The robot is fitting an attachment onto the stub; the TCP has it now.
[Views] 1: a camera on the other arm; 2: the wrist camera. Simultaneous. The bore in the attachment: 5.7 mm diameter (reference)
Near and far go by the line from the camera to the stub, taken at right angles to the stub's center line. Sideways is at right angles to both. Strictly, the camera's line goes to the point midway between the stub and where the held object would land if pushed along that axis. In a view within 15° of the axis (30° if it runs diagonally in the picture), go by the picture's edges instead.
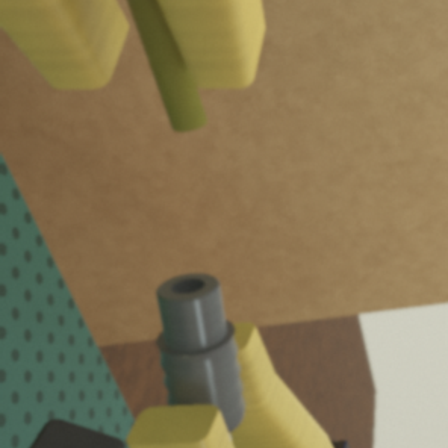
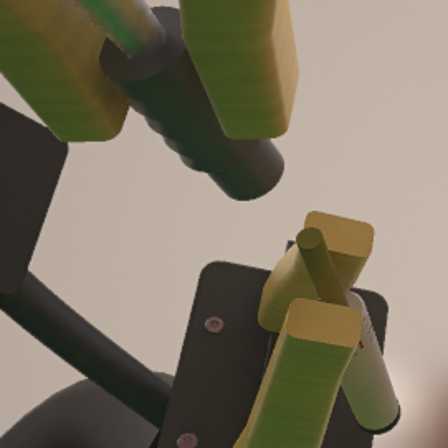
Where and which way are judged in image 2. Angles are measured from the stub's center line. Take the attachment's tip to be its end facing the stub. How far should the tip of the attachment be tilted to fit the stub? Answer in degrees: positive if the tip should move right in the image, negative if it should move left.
-11°
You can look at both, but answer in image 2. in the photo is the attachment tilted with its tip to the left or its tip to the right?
right
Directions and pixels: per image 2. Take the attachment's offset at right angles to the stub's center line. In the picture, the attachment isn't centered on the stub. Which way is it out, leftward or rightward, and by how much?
Leftward, 4.5 mm
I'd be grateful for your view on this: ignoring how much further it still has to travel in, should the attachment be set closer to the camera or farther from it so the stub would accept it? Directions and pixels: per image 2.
farther
